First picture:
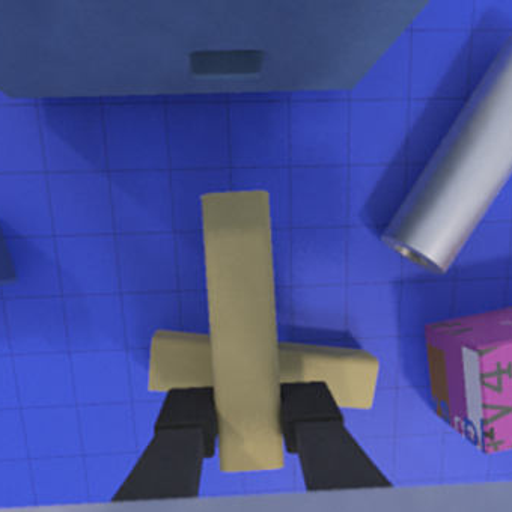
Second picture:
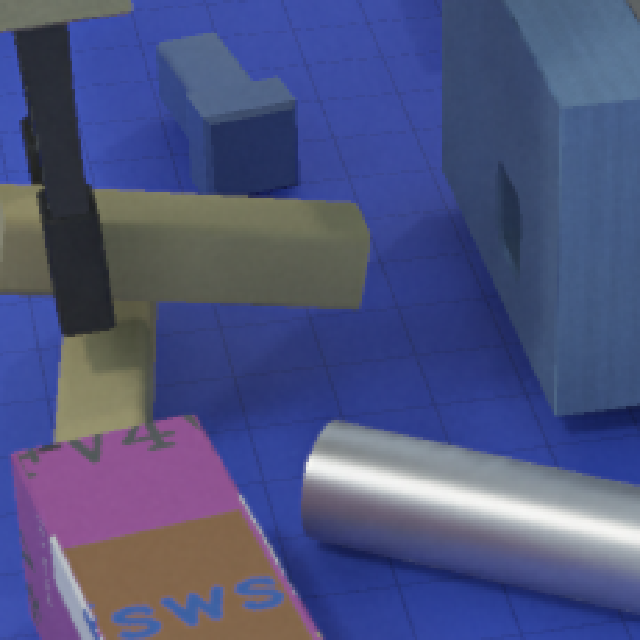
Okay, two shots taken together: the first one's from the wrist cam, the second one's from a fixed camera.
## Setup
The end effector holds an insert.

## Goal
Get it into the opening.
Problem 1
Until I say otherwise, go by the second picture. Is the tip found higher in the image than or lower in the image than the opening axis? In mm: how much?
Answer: 2.4 mm lower

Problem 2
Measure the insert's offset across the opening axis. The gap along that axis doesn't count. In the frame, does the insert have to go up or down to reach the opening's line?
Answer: It has to go up in the frame.

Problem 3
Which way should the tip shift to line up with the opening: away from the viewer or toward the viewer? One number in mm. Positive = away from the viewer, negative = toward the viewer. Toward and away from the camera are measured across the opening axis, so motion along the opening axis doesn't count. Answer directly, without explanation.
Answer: -1.1

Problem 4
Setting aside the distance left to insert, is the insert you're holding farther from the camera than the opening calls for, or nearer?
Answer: Farther

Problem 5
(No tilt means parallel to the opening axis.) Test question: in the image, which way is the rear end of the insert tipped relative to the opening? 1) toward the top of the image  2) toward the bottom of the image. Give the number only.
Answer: 1

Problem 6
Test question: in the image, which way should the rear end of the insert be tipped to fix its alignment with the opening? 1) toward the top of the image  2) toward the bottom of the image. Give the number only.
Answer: 2

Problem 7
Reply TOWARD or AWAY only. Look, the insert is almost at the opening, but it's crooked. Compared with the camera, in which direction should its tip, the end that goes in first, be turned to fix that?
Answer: TOWARD
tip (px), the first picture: (235, 201)
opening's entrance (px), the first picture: (227, 65)
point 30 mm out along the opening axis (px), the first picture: (236, 237)
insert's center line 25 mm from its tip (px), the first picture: (243, 327)
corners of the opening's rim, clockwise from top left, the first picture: (188, 52), (267, 50), (261, 77), (192, 79)
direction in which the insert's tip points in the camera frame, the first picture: [-0.06, -1.00, -0.06]
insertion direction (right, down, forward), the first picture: [-0.04, -0.97, -0.25]
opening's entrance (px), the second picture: (508, 221)
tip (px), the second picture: (356, 256)
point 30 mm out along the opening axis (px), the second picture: (308, 245)
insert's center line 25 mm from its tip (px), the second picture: (188, 248)
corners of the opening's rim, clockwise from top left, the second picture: (498, 160), (520, 204), (519, 283), (497, 238)
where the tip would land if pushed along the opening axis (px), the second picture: (509, 238)
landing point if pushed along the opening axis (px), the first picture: (228, 70)

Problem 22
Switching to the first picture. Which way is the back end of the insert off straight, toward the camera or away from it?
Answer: Toward the camera, by 11°.

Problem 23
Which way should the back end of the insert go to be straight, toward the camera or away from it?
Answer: Away from the camera, by 11°.
